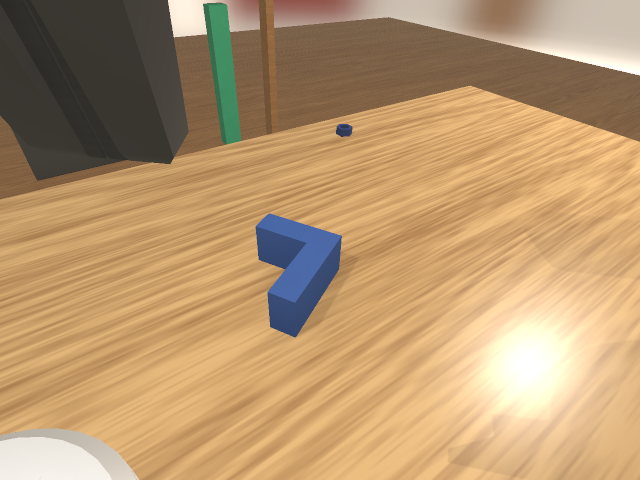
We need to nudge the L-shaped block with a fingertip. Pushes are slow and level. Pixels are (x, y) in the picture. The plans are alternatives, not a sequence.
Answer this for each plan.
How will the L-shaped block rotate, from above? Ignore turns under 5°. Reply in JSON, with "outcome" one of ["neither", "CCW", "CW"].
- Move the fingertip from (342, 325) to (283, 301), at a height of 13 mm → {"outcome": "CW"}
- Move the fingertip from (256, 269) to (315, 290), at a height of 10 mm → {"outcome": "CCW"}
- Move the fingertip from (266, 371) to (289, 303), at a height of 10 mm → {"outcome": "neither"}
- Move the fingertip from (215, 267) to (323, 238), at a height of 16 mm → {"outcome": "CW"}
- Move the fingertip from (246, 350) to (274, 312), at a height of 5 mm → {"outcome": "neither"}
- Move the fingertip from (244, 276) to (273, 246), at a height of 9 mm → {"outcome": "CW"}
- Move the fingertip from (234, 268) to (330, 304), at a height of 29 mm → {"outcome": "CCW"}
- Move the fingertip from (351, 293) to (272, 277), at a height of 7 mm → {"outcome": "CW"}
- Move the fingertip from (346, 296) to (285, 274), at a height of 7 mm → {"outcome": "CW"}
